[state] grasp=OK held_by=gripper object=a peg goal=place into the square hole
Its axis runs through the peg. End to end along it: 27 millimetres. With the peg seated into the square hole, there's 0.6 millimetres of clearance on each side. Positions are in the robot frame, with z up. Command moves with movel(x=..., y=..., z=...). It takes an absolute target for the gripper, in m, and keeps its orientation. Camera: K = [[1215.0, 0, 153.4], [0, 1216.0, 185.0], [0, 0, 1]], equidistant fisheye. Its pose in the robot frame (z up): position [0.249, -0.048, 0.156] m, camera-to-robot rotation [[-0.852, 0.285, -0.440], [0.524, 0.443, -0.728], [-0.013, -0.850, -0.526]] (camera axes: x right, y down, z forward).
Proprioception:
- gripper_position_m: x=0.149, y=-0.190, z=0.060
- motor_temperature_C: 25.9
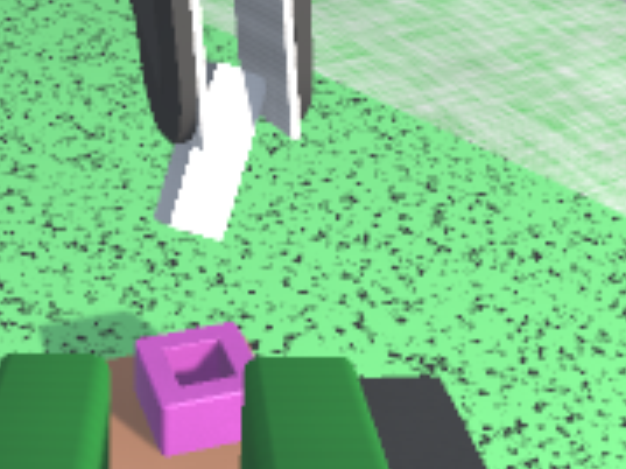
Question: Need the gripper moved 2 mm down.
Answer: movel(x=0.149, y=-0.190, z=0.058)
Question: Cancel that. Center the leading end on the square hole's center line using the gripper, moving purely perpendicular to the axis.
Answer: movel(x=0.147, y=-0.189, z=0.060)
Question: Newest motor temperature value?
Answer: 25.9 C
